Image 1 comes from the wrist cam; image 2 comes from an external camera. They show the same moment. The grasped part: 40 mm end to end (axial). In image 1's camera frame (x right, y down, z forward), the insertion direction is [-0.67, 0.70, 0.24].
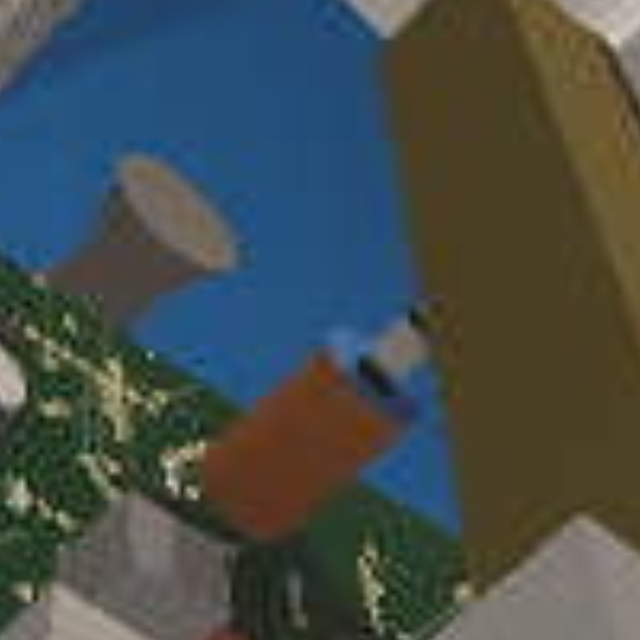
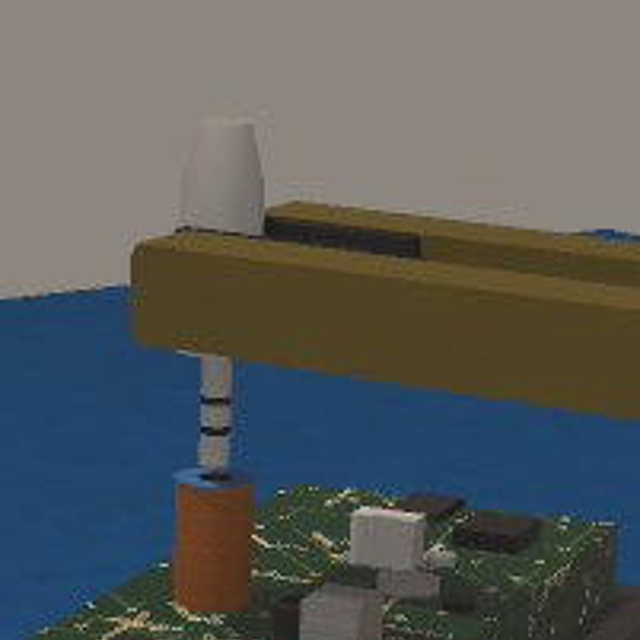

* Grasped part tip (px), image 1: x=383, y=364
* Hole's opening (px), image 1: x=374, y=376
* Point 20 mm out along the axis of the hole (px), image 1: x=564, y=198
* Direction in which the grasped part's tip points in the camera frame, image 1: [-0.67, 0.70, 0.24]
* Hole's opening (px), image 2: x=215, y=477
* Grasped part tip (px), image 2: x=214, y=467
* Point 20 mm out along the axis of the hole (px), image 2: x=220, y=309
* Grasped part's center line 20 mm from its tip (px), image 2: x=219, y=298
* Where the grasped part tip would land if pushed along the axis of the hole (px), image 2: x=213, y=478
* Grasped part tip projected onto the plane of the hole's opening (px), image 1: x=371, y=374
